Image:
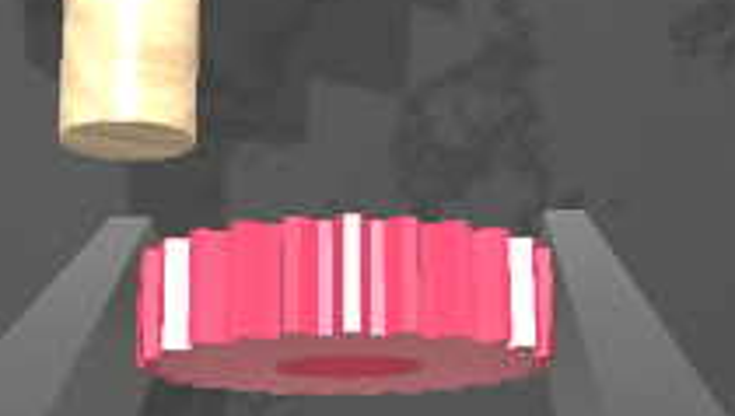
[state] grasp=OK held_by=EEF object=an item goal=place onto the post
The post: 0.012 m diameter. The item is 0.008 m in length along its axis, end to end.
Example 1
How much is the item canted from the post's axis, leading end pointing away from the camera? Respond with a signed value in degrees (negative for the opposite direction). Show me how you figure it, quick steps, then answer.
If it were straight, the item would be seen about 77° from end-on
It's seen about 77° from end-on
Its back end leans 77 - 77 = 0°
=> 0
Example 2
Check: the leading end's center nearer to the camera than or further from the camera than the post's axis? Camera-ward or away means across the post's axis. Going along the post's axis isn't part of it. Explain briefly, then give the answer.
Leading end at (348, 265), post at (127, 140)
Gap along the axis ≈ 13.3 mm
Pushed straight on, it lands at (347, 112)
Its miss has a component of 33.2 px nearer to the camera
Scale that way ≈ 3.47 px/mm
Offset = 33.2 / 3.47 = 9.6 mm
=> nearer
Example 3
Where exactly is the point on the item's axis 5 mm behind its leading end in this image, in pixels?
(348, 325)
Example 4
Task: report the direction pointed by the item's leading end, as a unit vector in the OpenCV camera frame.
[-0.02, -0.96, 0.26]
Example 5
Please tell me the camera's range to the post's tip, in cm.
14.1 cm
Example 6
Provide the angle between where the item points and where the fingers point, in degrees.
56°
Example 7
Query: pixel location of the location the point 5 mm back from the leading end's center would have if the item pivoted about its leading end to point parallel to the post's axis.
(348, 325)
